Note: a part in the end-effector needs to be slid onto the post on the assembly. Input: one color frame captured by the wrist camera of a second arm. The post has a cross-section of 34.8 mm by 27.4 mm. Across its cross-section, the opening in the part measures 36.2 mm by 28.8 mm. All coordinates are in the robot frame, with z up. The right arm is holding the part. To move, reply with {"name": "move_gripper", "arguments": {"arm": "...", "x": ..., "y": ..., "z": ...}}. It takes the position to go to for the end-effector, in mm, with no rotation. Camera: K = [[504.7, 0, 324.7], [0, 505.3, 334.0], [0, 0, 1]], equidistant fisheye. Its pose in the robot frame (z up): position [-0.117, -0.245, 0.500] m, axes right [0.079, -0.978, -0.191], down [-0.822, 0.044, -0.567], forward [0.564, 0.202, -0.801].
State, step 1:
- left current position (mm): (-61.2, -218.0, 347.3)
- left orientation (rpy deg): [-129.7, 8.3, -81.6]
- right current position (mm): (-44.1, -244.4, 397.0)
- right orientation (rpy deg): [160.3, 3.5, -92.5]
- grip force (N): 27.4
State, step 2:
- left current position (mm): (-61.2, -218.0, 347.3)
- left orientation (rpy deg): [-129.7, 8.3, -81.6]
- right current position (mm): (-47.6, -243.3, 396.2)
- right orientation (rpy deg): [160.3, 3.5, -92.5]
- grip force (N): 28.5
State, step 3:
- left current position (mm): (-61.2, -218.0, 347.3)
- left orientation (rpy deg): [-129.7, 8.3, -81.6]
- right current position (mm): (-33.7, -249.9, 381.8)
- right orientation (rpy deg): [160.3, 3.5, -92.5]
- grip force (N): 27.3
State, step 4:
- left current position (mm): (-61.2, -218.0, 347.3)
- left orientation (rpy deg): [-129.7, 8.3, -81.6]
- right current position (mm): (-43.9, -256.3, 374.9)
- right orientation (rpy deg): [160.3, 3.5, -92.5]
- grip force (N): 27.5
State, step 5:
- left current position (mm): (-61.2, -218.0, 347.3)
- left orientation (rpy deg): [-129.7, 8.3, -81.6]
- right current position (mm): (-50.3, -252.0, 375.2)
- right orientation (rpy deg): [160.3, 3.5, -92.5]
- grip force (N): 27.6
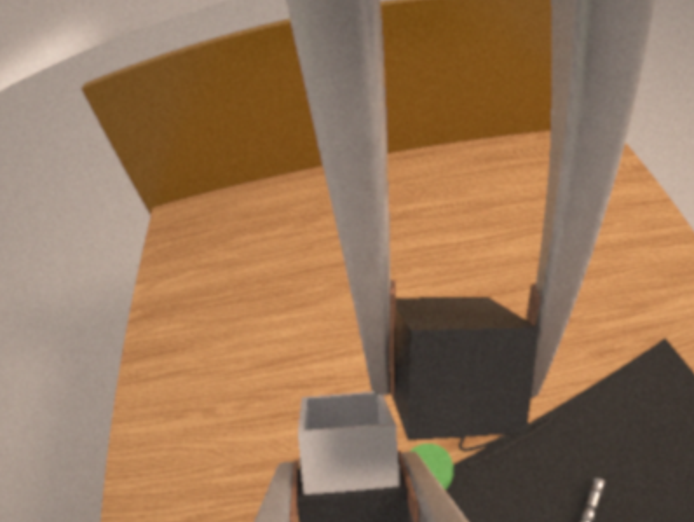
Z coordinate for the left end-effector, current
347.3 mm
